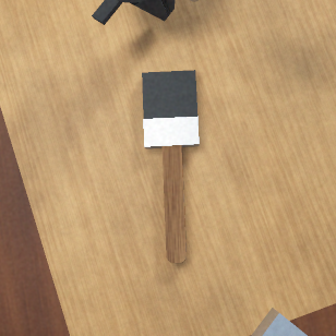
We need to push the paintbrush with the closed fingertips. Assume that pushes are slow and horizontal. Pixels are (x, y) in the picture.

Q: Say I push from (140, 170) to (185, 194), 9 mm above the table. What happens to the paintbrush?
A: It slides, and turns counterclockwise by about 20° (seen from above).
